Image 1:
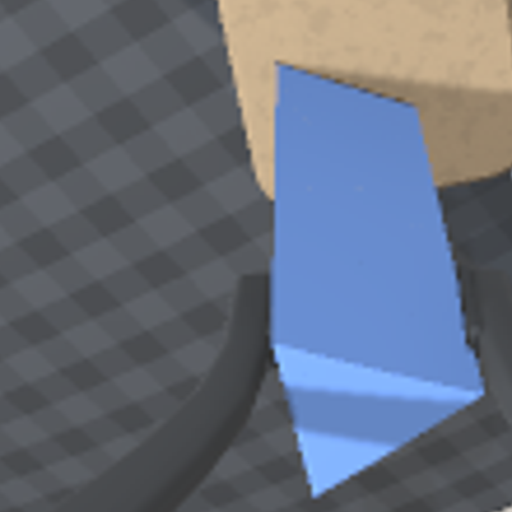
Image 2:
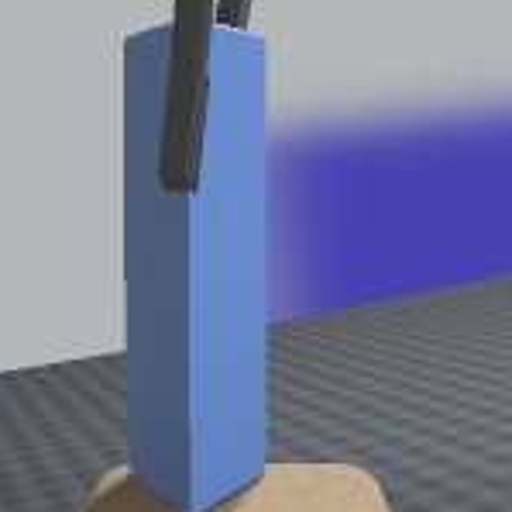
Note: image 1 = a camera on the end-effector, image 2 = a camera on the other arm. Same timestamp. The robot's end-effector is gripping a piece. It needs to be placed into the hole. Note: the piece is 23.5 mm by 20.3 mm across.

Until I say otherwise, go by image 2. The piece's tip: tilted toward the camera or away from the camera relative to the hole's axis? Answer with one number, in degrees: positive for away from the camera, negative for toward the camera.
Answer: -1

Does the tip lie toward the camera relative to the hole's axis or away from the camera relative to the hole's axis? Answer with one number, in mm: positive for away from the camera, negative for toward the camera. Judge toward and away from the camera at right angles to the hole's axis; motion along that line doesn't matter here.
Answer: 0.0
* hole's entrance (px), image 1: (331, 119)
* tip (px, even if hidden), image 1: (331, 120)
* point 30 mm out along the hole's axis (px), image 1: (341, 214)
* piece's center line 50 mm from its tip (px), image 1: (346, 297)
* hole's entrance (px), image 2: (195, 490)
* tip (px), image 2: (195, 489)
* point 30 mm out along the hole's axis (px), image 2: (193, 311)
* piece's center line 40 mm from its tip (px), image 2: (193, 246)
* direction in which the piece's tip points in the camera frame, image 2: [0.00, 1.00, 0.04]
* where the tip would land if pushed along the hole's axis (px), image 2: (195, 490)
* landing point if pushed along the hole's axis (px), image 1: (331, 119)
